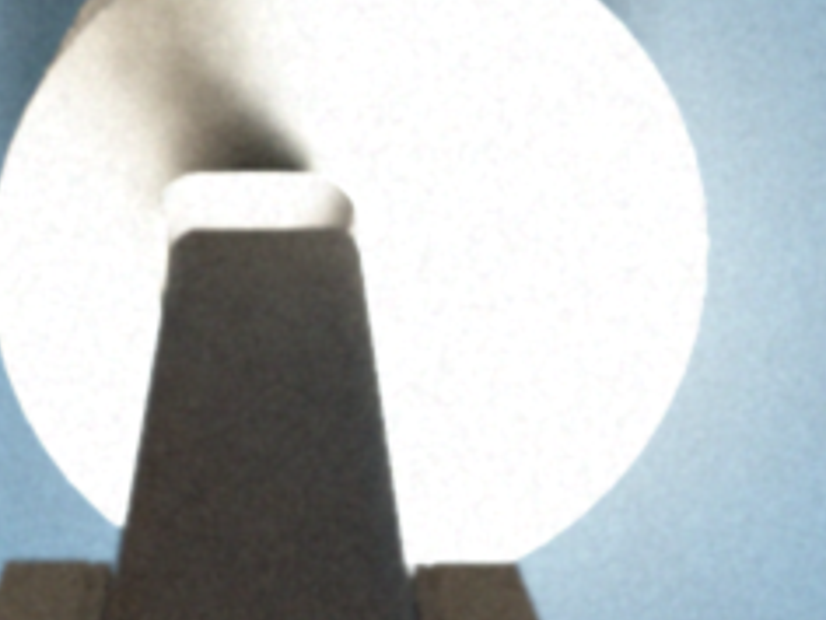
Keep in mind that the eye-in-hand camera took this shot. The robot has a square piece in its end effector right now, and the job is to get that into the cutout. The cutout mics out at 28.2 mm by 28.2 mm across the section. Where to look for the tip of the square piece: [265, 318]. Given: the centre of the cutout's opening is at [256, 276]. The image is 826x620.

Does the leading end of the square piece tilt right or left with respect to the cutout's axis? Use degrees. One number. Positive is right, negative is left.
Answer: 0
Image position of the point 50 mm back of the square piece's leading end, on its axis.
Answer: [263, 474]
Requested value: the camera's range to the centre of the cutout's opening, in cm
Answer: 25.7 cm
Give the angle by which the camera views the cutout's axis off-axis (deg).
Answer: 18 degrees
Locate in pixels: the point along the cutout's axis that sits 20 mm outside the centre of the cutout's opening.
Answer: [256, 323]
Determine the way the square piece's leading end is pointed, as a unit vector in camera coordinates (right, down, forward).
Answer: [0.01, -0.47, 0.88]
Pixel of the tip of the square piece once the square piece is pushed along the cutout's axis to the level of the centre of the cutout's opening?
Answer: [265, 274]
